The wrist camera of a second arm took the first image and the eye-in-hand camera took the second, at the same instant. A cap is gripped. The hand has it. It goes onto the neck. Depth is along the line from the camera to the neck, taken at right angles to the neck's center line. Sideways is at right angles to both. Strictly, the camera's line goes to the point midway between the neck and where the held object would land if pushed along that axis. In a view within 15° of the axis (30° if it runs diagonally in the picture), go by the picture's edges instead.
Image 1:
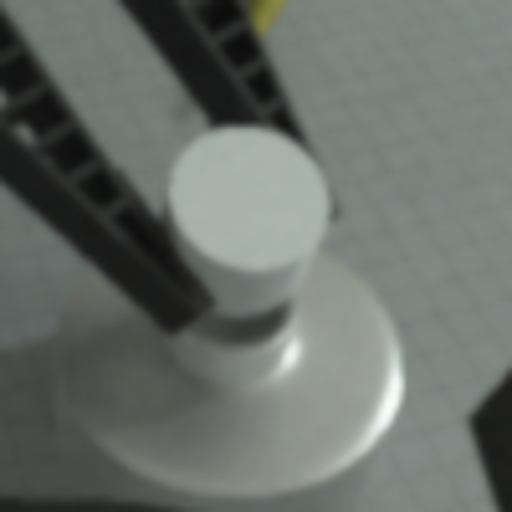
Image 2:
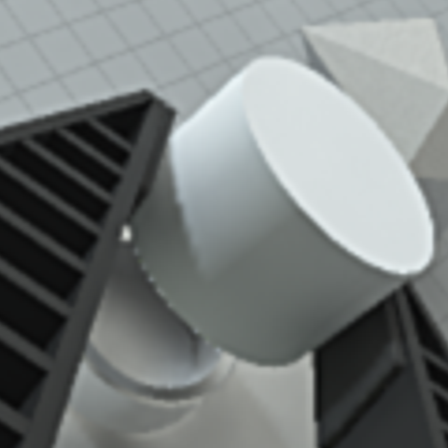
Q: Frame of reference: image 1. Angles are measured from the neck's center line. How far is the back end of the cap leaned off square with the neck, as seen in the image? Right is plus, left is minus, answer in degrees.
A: 7°
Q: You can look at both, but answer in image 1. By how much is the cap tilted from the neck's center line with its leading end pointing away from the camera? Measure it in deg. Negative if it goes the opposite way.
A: +16
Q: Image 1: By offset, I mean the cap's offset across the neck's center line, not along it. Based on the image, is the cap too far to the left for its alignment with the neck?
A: Yes
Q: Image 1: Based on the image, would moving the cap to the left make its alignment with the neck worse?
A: Yes
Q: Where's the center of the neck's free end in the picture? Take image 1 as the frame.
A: (233, 302)
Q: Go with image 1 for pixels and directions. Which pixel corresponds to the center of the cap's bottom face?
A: (232, 245)
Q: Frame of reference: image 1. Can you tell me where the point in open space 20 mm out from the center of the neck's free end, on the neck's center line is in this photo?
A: (240, 232)
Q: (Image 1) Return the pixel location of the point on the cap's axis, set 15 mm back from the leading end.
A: (245, 209)
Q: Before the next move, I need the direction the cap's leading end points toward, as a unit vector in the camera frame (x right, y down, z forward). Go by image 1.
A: [-0.15, 0.56, 0.82]
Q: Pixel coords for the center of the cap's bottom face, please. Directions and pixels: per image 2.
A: (222, 260)
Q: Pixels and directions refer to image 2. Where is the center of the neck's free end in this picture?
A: (153, 311)
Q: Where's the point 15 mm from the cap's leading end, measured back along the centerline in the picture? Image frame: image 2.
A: (310, 187)
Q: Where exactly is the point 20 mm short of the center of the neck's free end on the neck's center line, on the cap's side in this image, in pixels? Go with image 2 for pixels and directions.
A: (230, 236)
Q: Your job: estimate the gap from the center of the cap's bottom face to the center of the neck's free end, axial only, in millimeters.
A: 16.6 mm
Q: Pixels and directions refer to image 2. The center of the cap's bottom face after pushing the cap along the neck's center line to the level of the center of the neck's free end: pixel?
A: (158, 320)
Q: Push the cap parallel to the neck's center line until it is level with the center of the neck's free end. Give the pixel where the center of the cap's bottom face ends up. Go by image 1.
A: (226, 303)
